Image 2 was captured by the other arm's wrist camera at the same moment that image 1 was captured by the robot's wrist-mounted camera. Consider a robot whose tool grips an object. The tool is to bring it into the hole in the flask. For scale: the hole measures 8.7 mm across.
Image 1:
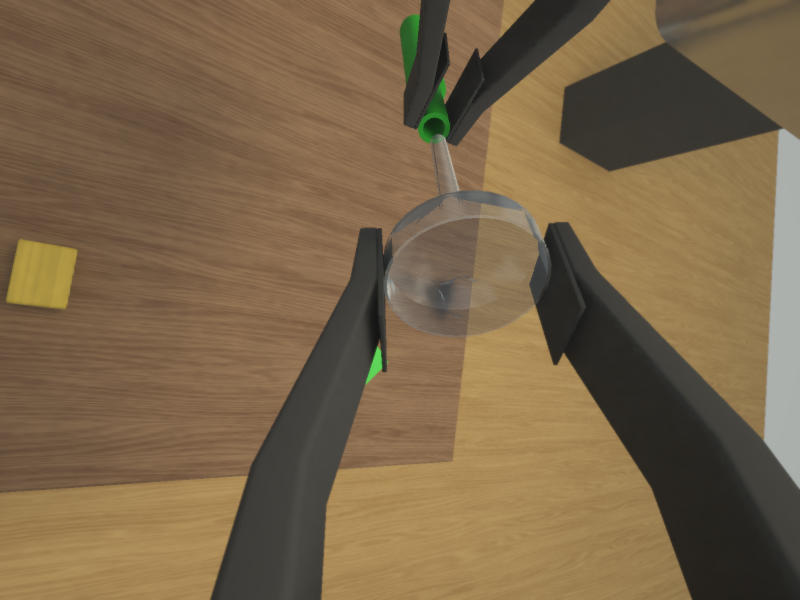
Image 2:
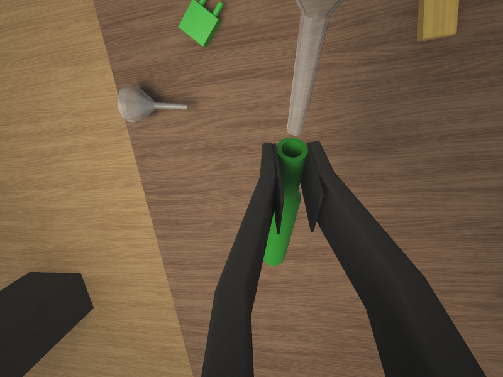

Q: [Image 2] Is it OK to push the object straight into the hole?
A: Yes. It's lined up and straight, so slide it straight in.
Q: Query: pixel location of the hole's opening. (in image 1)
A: [434, 128]
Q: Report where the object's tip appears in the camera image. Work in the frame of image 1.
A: [437, 141]
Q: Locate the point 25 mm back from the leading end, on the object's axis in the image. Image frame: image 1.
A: [445, 177]
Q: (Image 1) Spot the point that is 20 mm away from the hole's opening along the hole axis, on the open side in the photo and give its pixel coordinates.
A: [439, 154]
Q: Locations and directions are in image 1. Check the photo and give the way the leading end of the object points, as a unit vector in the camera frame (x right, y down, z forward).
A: [-0.05, -0.72, 0.70]
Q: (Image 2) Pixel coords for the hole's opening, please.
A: [292, 149]
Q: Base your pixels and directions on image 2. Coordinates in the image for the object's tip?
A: [294, 129]
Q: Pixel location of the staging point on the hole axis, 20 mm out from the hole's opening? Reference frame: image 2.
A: [299, 110]
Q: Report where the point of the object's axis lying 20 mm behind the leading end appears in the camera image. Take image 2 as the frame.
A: [303, 83]
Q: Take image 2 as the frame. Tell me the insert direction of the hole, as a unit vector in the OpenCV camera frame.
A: [-0.01, 0.55, 0.84]
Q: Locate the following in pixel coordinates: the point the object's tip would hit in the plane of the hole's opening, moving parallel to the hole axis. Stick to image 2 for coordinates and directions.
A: [291, 149]
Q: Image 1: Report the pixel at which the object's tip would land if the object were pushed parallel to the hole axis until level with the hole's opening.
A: [435, 128]
